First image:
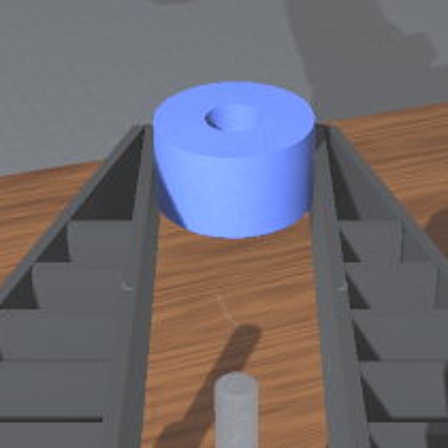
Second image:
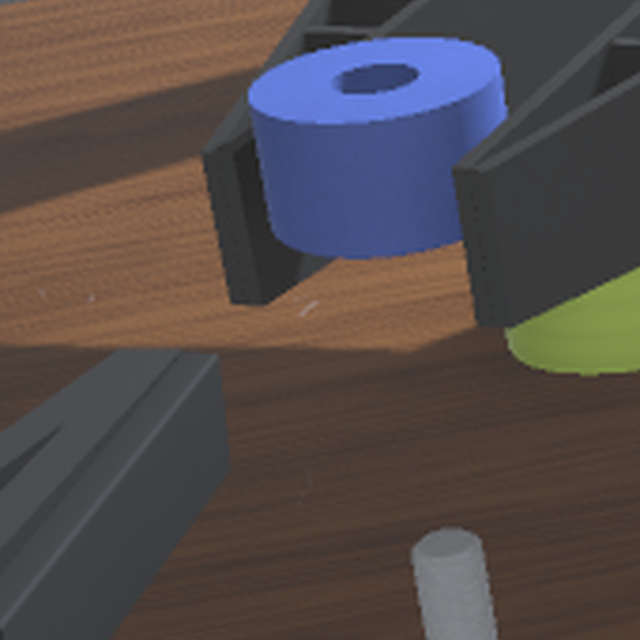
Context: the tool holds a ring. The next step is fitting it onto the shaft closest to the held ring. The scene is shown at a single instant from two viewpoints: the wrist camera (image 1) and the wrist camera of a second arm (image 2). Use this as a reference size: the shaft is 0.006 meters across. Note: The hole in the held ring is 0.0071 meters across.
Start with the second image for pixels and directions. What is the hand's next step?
Shift the ring 0.7 mm to the left and 0.6 mm nearer to the camera. Then push it straight on.
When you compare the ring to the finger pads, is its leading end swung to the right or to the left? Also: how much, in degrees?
Left, 1°
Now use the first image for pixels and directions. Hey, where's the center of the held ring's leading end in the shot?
(235, 196)
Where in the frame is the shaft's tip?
(236, 383)
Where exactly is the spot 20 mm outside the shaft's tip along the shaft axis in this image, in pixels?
(236, 260)
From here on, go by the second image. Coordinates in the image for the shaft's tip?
(445, 542)
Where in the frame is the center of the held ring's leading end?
(394, 211)
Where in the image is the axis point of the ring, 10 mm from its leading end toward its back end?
(376, 92)
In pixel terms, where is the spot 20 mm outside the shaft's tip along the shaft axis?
(407, 330)
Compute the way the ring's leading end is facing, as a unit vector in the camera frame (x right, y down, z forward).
[0.08, 0.89, 0.44]
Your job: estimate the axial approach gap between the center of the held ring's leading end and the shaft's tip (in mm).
30.1 mm
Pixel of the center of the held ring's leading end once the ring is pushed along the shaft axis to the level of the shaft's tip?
(452, 538)
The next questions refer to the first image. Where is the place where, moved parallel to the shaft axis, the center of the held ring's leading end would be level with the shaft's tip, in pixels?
(235, 387)
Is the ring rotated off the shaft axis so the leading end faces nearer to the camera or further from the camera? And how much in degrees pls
Further, 1°
